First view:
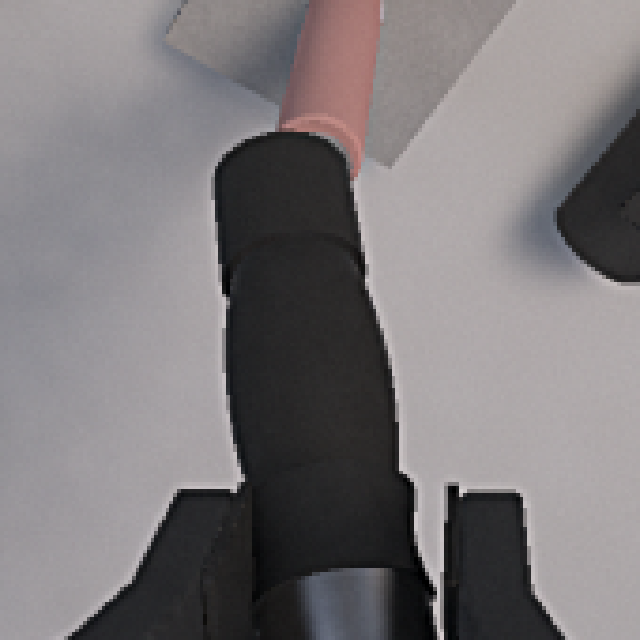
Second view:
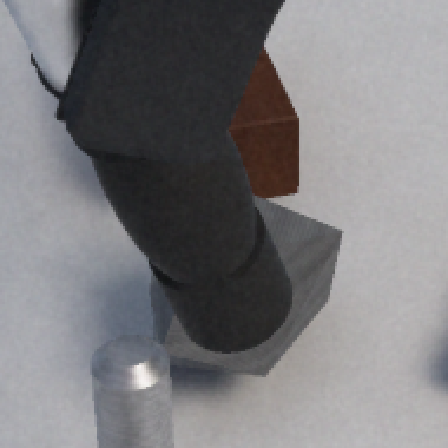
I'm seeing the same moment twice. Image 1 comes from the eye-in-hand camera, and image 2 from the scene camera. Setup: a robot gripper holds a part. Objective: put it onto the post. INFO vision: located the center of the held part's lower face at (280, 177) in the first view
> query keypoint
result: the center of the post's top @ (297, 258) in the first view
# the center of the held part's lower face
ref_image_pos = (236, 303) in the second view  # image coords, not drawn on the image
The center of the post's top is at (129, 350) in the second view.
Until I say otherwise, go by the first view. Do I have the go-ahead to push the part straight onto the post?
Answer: Not yet. Swing the part's back end 15 degrees to the left and 14 degrees toward the viewer, pivoting on its leading end. Shift the part 3 mm to the right and 13 mm away from the viewer. Then guide it straight on.
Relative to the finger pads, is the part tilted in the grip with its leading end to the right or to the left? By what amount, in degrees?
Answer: 11 degrees left
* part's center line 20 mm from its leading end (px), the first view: (302, 336)
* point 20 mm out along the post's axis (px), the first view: (275, 373)
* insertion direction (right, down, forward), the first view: [0.00, -0.58, 0.81]
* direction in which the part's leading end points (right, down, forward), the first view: [-0.19, -0.78, 0.60]
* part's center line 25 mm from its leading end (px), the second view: (174, 178)
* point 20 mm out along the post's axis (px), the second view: (119, 219)
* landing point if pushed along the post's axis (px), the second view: (237, 333)
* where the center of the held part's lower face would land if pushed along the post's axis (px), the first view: (286, 153)
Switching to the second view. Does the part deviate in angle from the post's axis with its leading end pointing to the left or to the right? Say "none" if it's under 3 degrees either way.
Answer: right
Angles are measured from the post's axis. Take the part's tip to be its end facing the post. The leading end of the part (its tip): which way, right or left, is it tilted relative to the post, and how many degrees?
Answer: Right, 15°
